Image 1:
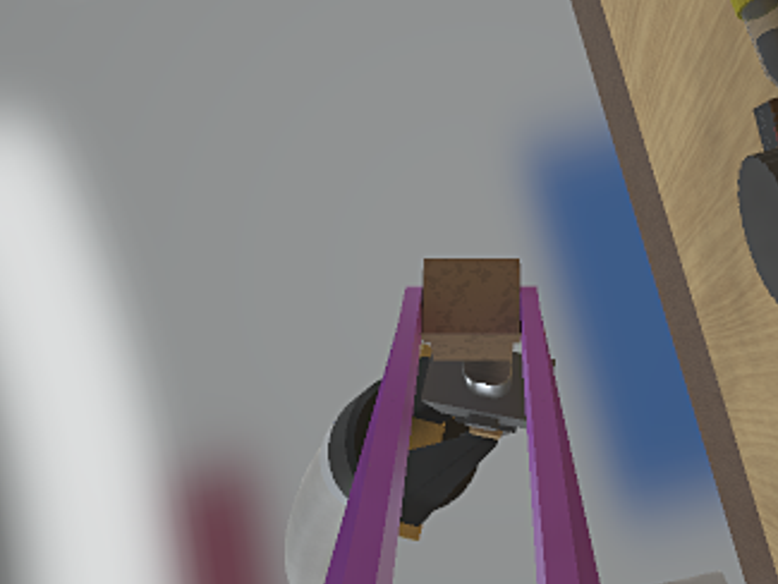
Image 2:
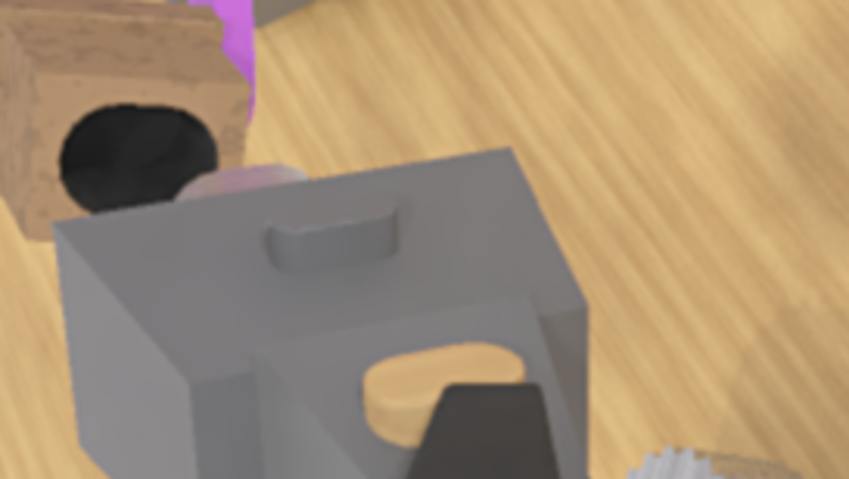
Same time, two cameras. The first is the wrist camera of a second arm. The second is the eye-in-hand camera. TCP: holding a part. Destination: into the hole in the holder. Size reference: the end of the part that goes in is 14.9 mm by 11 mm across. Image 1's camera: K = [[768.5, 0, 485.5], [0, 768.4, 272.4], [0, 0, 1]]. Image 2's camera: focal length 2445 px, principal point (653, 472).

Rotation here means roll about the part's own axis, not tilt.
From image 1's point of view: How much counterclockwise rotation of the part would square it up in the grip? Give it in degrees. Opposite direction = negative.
0
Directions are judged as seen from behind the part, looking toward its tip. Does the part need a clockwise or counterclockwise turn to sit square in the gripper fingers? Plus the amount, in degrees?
0°
